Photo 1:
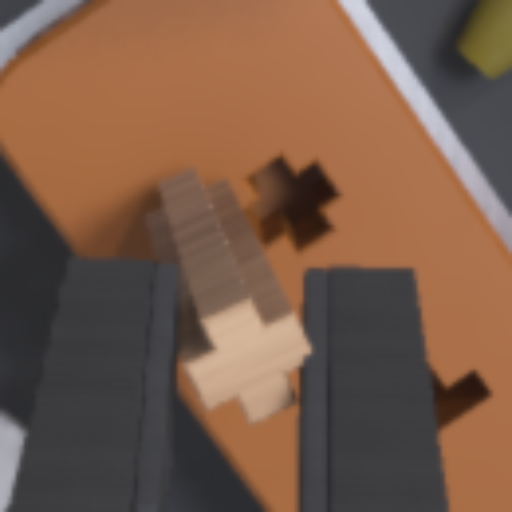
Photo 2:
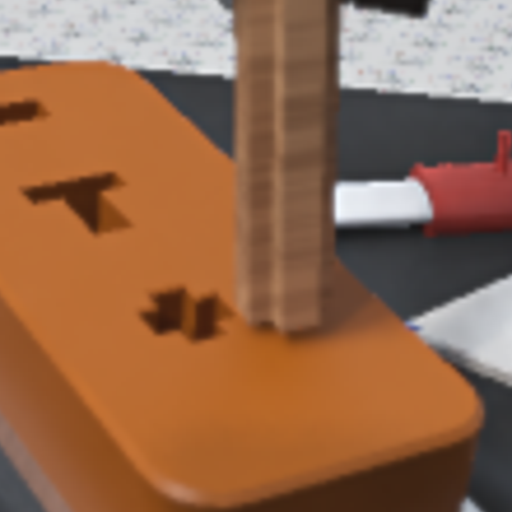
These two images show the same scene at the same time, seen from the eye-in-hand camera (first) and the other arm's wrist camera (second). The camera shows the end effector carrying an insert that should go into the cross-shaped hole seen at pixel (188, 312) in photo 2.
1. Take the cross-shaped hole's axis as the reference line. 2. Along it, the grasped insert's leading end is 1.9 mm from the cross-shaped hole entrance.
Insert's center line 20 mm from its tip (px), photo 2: (285, 154)

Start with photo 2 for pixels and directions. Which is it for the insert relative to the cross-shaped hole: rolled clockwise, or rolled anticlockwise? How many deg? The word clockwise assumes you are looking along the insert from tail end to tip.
10.6° clockwise
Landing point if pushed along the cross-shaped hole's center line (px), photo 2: (282, 321)
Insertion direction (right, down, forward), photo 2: [-0.09, 0.80, 0.59]

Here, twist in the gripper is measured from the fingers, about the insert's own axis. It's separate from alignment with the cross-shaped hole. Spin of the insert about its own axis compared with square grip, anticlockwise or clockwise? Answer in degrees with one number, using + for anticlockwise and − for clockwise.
+26.0
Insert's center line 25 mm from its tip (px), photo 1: (216, 273)
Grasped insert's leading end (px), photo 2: (284, 308)

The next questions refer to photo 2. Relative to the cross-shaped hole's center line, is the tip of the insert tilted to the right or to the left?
Right

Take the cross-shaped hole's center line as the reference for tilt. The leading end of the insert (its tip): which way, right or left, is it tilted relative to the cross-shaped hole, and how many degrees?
Right, 5.6°
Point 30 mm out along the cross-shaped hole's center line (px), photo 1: (304, 274)
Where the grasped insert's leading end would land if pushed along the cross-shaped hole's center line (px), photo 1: (194, 210)
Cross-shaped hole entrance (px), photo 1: (289, 205)
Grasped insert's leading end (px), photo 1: (194, 213)

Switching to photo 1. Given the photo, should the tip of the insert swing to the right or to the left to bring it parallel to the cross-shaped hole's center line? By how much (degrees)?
5.6° right
